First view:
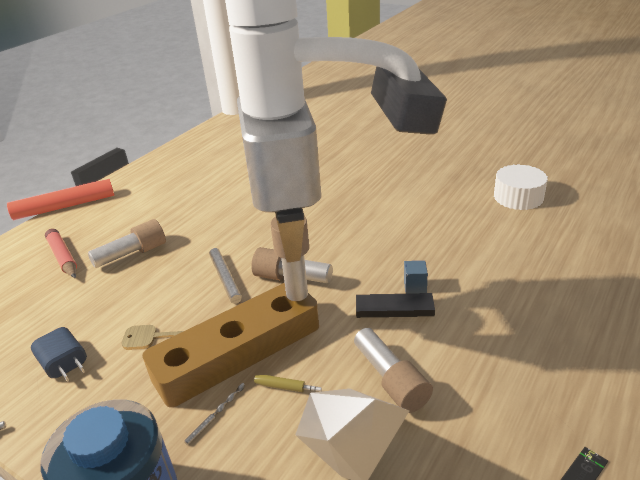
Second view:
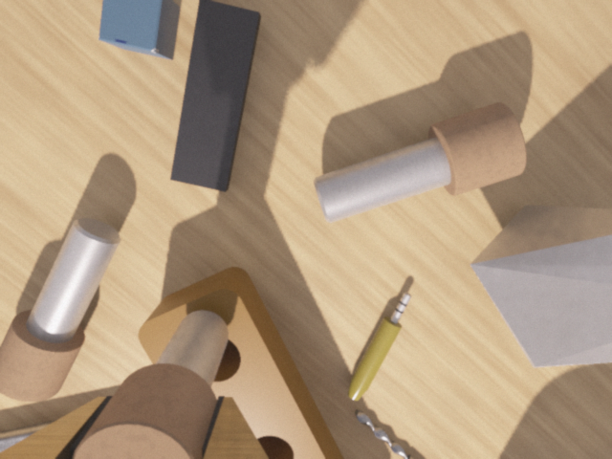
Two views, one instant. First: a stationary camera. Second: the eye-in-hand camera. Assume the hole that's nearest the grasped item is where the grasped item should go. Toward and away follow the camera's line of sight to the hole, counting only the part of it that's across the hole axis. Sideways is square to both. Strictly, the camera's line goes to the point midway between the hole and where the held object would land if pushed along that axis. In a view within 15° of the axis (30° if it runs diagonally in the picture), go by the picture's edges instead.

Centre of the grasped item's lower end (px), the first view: (297, 294)
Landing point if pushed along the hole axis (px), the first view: (297, 299)
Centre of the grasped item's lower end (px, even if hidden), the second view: (204, 332)
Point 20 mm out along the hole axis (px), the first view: (280, 285)
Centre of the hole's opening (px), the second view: (215, 359)
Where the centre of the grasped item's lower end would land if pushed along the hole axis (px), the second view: (206, 326)
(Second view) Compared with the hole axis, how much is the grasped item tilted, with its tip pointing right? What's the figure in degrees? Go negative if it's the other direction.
0.0
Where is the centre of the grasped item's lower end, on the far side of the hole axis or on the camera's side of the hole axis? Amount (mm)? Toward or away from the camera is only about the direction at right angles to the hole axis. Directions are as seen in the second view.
11 mm to the camera's side
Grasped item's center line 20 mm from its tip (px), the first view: (295, 276)
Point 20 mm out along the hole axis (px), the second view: (204, 387)
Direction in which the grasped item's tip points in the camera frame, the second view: [0.00, -0.22, 0.97]
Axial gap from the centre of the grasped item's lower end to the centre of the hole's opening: 5 mm
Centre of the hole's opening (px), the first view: (282, 303)
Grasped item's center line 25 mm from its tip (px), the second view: (187, 367)
